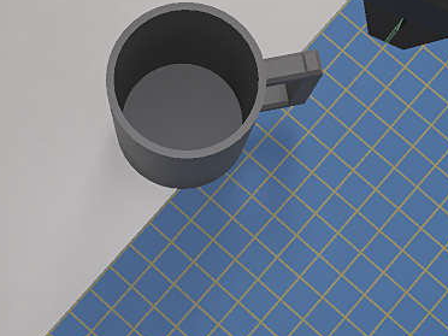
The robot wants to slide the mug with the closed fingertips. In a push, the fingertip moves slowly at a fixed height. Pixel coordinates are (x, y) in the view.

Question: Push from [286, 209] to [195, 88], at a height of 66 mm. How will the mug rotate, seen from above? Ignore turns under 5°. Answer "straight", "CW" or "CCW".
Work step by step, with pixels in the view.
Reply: In the view, it goes mostly up.
The center of mass is at [196, 103]. Projected to the push's height, it's at [198, 92].
The push's line passes through the center of mass.
Pushing up, through the center of mass, slides it with almost no turn.
Answer: straight
